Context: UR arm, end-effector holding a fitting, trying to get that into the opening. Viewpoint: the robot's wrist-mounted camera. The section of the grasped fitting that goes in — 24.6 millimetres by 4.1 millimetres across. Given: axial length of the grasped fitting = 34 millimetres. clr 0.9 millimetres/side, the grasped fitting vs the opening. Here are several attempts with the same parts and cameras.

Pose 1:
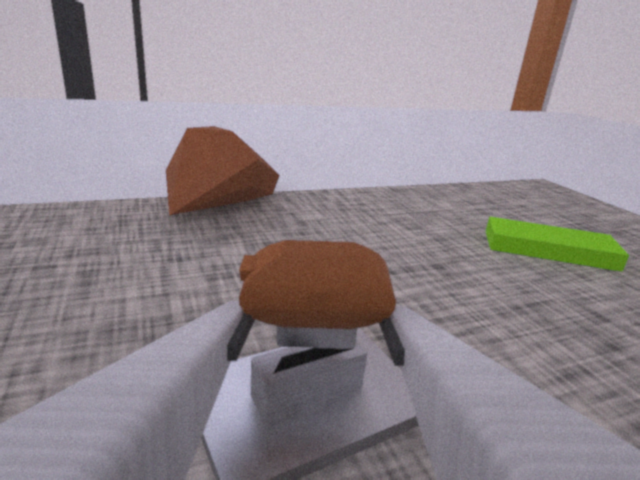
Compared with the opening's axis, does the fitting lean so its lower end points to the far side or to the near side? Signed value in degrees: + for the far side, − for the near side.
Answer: +2
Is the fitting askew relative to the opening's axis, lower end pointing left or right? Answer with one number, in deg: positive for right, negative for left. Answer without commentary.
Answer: +3
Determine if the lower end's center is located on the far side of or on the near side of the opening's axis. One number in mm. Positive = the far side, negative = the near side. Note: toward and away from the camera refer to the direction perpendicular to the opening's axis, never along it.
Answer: +2.4
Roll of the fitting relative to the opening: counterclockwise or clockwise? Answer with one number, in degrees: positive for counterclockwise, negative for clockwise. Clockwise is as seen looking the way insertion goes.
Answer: -29

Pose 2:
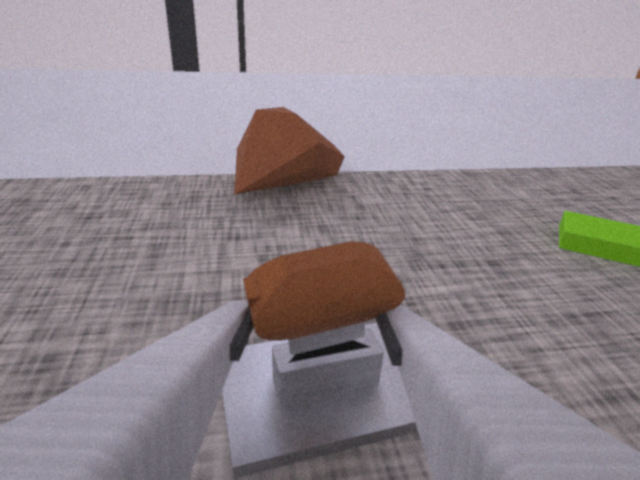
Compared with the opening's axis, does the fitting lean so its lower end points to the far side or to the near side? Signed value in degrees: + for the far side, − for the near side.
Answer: +6
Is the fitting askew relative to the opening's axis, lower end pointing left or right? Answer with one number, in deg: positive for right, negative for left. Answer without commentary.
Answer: +5
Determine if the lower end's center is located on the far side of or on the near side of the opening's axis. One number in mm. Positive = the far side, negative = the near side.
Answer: -2.6
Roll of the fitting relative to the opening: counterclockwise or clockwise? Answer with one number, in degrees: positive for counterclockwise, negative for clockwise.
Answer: -1

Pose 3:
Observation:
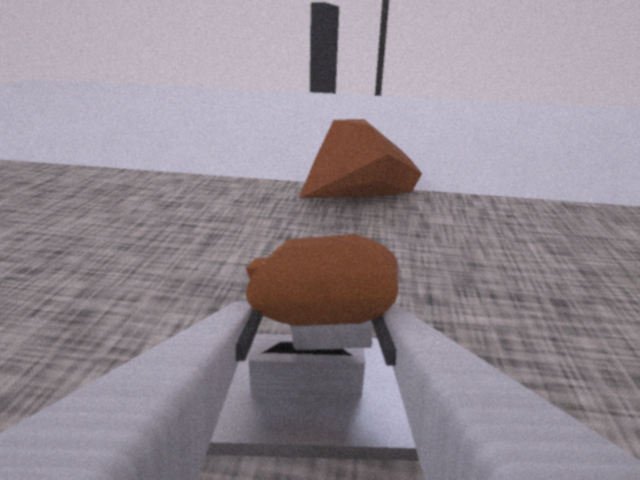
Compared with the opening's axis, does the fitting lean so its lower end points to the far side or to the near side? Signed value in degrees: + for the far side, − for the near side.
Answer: -10
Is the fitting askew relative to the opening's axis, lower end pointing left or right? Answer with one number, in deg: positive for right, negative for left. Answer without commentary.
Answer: +9
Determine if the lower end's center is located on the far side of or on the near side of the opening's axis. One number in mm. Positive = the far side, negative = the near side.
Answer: -0.7
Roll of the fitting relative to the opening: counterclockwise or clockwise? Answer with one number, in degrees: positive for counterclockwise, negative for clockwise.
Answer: -9

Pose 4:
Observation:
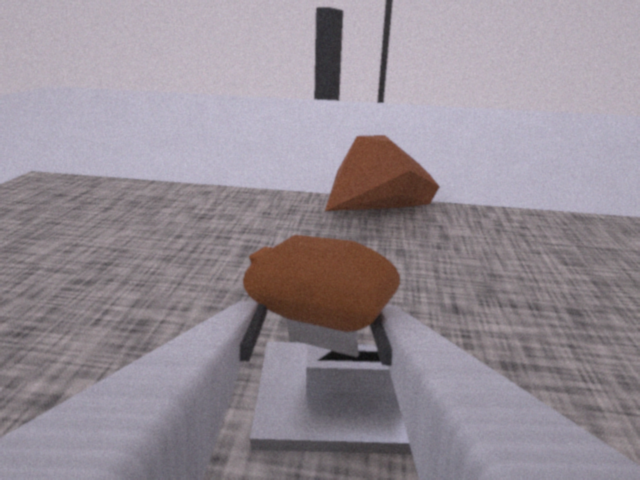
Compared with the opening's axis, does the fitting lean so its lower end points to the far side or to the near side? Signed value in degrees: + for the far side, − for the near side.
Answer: -7
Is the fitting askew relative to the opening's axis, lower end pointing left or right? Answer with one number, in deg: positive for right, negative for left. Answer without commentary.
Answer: +7
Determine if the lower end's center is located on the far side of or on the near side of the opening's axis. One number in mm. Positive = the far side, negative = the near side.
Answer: -13.4
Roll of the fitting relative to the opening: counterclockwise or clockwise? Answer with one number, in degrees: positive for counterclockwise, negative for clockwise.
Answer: -28

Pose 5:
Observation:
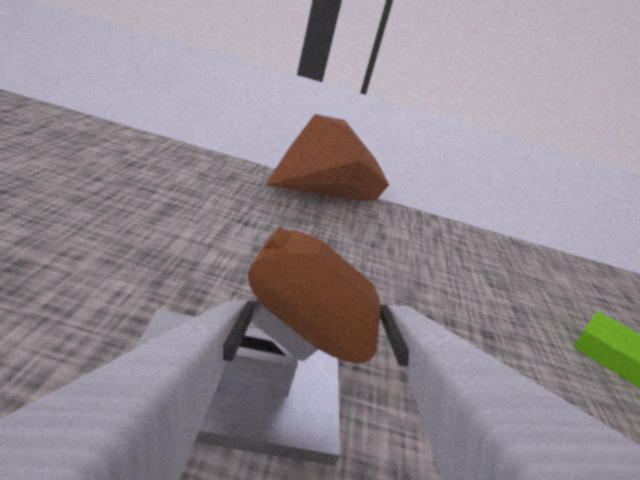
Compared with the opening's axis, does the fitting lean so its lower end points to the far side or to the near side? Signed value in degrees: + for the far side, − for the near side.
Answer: +4
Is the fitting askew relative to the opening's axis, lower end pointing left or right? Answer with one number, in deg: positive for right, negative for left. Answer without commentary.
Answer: -26
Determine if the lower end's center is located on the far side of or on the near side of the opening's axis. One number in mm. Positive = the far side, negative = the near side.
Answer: -0.2
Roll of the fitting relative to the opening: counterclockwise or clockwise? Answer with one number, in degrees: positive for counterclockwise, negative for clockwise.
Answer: -9

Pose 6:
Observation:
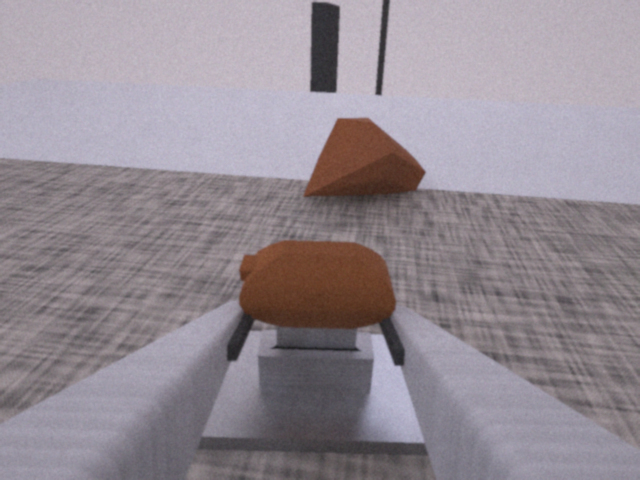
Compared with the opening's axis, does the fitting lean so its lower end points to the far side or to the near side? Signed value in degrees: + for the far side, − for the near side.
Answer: 0
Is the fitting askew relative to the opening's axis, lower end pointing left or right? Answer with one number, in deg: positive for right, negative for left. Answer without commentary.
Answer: 0
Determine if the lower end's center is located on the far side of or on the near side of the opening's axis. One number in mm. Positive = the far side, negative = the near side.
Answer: 0.0
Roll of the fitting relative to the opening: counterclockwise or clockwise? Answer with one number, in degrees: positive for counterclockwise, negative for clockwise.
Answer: 0

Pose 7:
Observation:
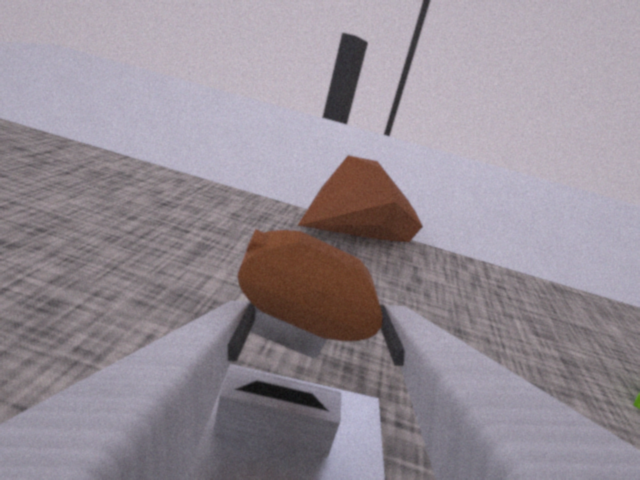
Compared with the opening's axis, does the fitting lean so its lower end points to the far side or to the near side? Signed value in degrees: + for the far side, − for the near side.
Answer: -4
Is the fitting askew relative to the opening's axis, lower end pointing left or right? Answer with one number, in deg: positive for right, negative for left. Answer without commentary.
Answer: -14
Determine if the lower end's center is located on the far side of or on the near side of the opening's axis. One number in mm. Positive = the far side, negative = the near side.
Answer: +11.1
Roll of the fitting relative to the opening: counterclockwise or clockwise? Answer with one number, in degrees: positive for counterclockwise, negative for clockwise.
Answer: +4

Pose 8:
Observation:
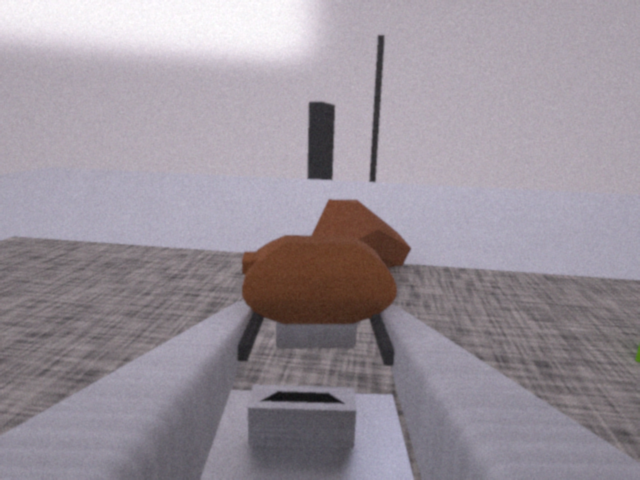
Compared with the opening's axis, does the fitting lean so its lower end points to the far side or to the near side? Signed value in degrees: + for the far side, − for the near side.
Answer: 0
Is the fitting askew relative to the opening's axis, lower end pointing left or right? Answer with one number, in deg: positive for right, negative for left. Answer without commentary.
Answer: -1
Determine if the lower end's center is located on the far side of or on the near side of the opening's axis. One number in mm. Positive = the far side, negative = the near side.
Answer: -5.8
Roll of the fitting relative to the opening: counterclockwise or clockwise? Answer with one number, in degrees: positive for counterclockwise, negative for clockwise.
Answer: +5
